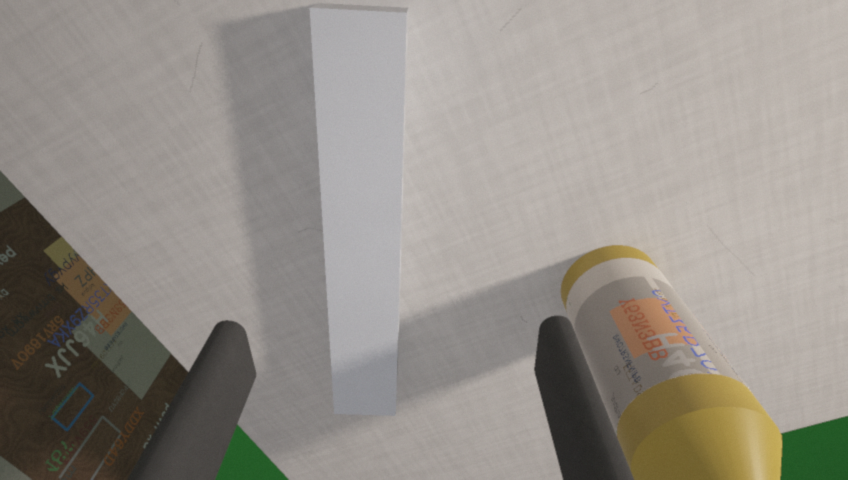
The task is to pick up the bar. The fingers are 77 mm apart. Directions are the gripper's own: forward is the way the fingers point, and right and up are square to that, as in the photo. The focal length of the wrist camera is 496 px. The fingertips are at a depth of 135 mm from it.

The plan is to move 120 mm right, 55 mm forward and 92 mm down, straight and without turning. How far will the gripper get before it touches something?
About 89 mm

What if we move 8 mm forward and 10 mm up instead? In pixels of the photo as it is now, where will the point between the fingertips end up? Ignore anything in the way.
(393, 299)

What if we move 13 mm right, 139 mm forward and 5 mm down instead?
(432, 172)

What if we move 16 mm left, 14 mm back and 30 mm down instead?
(337, 466)

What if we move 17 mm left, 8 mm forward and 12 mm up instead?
(330, 296)

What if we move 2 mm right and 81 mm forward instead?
(408, 214)

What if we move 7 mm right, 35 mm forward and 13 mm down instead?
(420, 308)

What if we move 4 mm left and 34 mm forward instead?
(387, 278)

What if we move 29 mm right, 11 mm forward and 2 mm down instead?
(494, 325)
